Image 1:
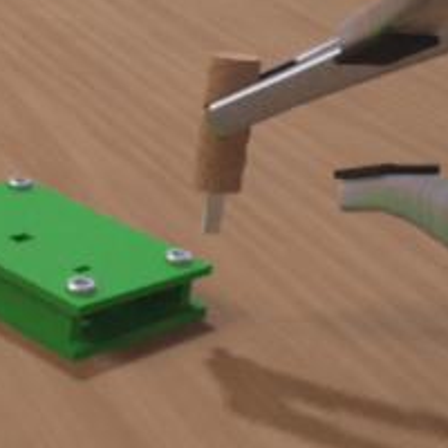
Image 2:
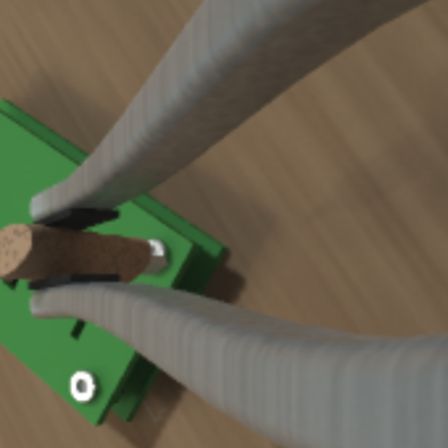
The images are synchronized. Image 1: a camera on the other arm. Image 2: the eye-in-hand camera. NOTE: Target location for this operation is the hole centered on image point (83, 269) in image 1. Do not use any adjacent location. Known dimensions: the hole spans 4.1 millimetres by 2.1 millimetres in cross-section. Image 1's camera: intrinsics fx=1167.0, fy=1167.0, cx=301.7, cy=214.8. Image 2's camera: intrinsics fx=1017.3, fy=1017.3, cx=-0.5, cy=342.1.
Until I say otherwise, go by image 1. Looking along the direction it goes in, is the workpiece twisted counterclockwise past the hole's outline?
No.
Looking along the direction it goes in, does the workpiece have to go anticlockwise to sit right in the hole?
Yes
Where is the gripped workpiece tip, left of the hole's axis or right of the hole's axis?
Right
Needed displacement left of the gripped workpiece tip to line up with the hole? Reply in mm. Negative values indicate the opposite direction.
25.6
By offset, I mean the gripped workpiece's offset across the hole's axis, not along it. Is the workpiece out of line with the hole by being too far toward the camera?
No
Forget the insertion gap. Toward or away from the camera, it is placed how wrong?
Too far away from the camera
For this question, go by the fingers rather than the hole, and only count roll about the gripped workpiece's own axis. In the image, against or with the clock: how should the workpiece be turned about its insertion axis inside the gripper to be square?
with the clock
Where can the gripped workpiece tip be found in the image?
(210, 232)
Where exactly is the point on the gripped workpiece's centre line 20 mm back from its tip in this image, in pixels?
(223, 143)
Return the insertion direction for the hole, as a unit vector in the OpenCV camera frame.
[-0.16, 0.93, 0.33]
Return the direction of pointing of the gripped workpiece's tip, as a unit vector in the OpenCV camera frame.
[-0.16, 0.94, 0.31]
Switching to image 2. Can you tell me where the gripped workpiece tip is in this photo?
(158, 266)
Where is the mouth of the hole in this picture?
(78, 328)
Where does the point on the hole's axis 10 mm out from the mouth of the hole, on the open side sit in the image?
(44, 329)
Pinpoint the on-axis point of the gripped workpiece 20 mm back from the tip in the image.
(86, 258)
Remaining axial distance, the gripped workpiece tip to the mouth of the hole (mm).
9.0 mm
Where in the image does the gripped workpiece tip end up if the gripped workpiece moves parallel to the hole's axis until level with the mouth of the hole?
(187, 267)
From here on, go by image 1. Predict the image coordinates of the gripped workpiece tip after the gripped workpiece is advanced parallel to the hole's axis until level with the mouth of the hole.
(204, 270)
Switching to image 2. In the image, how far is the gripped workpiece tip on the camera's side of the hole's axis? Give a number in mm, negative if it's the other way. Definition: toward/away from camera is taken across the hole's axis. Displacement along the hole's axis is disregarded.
23.8
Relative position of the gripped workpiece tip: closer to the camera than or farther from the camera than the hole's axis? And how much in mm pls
23.8 mm closer
